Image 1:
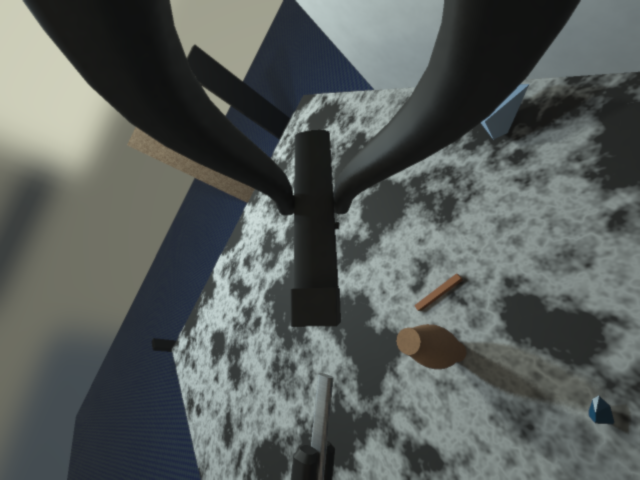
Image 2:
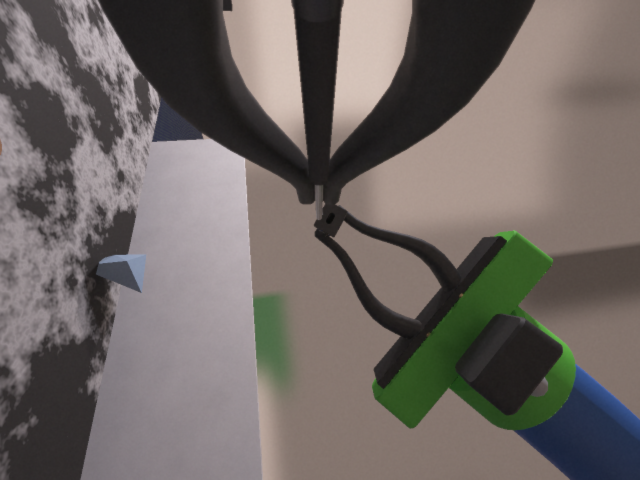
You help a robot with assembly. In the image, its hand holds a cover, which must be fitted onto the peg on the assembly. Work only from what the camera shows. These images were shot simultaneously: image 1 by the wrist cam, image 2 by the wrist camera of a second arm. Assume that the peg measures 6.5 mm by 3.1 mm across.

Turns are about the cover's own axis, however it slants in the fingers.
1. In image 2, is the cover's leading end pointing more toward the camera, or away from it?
Toward
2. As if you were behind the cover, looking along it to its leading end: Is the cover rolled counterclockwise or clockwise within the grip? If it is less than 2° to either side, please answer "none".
Clockwise
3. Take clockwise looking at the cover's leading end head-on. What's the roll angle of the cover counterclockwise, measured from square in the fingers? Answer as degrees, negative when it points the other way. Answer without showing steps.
+10.2
